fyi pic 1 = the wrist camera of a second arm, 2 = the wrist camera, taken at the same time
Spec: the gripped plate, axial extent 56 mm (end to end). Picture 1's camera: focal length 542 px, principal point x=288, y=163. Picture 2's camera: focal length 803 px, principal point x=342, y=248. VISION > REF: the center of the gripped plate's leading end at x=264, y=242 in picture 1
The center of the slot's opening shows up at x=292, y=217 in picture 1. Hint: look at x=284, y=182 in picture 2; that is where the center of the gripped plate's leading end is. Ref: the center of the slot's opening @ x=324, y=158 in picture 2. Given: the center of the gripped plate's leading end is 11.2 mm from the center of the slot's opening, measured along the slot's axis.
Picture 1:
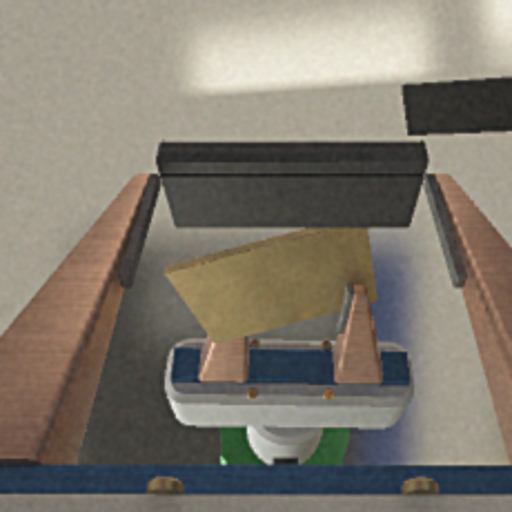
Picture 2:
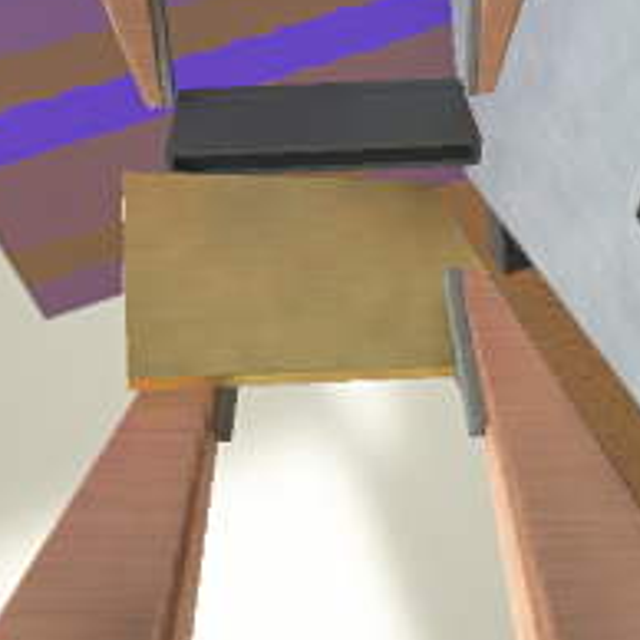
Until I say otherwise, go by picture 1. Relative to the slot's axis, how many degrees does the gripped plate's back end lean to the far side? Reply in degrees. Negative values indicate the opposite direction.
-1
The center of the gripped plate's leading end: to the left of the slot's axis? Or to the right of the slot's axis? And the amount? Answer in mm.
9 mm left
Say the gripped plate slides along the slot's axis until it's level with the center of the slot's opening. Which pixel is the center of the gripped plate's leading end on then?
x=263, y=222
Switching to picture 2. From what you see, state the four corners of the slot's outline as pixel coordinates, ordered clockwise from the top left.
x=172, y=157, x=474, y=144, x=473, y=159, x=175, y=172
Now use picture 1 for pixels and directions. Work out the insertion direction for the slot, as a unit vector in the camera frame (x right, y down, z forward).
[-0.01, -0.65, -0.76]
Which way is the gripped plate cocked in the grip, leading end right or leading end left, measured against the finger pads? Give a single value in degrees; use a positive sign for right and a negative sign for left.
-13
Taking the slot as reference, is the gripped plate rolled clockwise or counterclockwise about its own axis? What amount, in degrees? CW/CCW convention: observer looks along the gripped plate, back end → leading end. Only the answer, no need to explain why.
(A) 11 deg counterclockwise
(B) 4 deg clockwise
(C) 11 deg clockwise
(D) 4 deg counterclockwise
C
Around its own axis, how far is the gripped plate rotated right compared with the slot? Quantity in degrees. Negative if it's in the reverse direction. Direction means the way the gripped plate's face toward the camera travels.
11
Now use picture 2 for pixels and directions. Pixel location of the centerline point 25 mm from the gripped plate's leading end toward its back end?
x=308, y=255
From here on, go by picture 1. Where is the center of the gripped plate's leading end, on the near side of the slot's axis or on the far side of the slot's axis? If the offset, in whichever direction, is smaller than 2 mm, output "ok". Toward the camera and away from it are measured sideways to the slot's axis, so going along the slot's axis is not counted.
ok
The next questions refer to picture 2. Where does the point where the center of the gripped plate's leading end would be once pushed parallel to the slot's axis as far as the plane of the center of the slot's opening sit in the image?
x=285, y=154
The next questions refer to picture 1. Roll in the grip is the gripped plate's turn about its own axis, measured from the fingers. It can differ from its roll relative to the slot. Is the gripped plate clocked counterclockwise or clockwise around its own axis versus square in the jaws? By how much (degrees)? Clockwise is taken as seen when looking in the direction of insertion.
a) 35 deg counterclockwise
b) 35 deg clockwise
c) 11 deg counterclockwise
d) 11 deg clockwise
d
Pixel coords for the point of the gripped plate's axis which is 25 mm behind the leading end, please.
x=280, y=281
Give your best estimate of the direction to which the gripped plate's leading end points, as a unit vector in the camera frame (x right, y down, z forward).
[-0.18, -0.64, -0.74]
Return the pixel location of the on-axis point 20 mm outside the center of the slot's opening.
x=292, y=253
